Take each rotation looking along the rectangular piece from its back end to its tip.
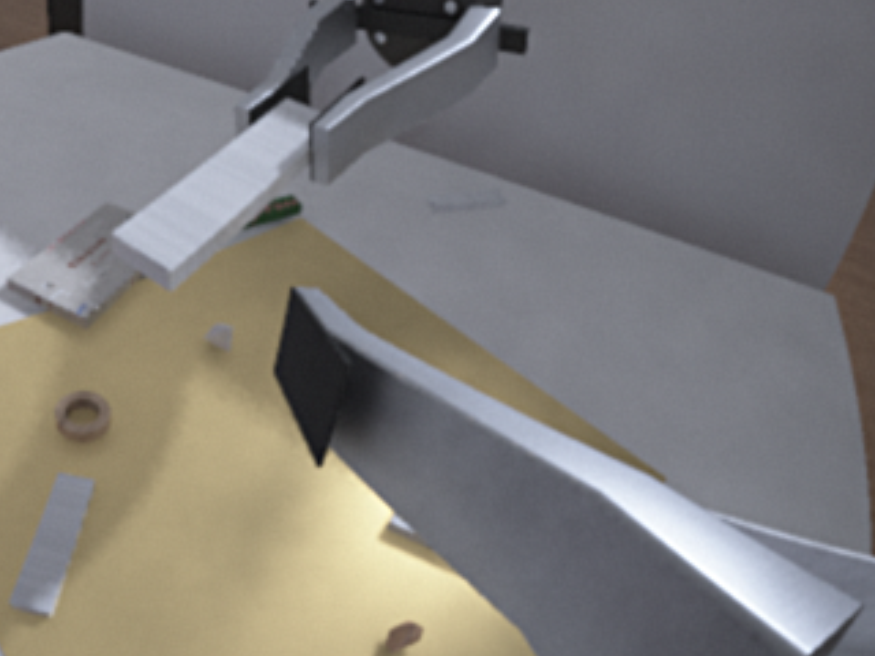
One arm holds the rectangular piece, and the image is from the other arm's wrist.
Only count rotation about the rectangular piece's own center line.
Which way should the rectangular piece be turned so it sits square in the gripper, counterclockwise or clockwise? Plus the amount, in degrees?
clockwise, 10°
